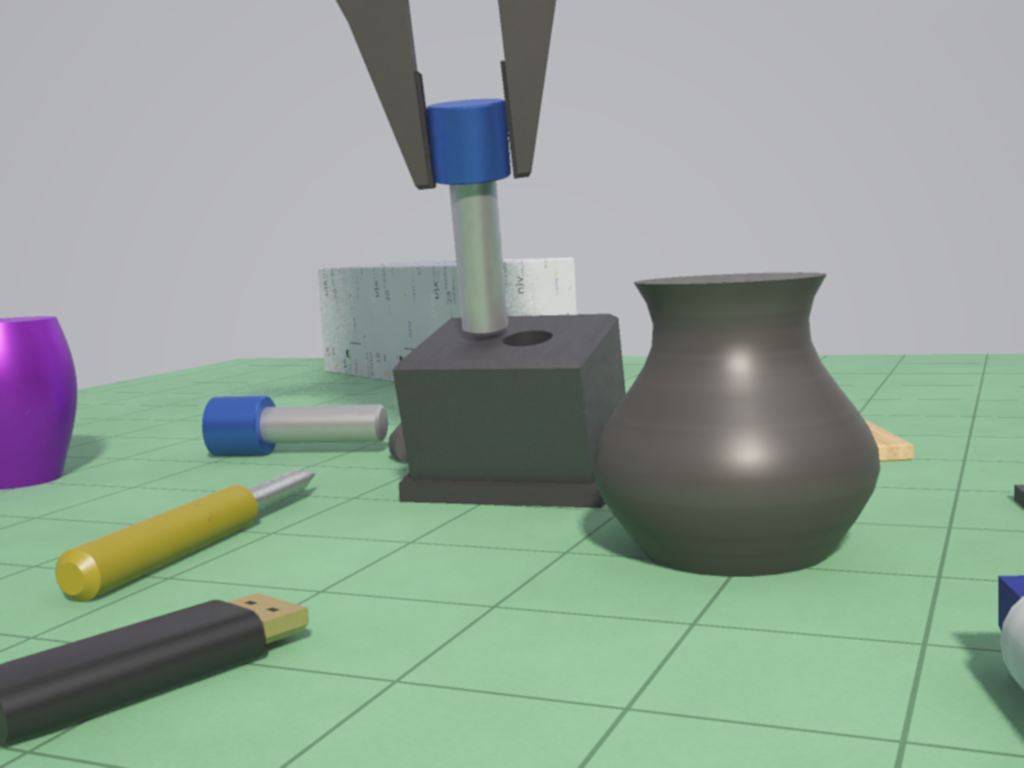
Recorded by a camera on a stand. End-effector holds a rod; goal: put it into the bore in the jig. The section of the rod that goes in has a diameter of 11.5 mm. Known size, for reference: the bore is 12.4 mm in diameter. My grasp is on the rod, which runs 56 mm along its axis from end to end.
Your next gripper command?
Tilt the rod's rear end 3 degrees left, pivoting on its tip. Shift the rod 10.1 mm right and 6.3 mm closer to the camera. Then slide it straight in.
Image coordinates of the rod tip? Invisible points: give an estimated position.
x=485, y=330
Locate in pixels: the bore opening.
x=527, y=338
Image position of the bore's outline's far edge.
x=526, y=331
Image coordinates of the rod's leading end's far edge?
x=485, y=324
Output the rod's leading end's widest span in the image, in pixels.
38
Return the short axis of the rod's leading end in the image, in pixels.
10
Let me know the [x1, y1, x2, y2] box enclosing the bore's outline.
[502, 330, 552, 346]
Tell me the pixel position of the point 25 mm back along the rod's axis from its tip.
x=476, y=231
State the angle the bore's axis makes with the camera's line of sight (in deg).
73
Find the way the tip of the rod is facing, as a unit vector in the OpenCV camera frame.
[0.08, 0.95, 0.32]
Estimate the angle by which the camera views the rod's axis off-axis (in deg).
74
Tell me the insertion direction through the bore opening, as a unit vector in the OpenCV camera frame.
[0.12, 0.94, 0.33]
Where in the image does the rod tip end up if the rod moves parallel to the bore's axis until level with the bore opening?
x=486, y=336
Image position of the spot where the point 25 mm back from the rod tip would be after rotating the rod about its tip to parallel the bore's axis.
x=472, y=232
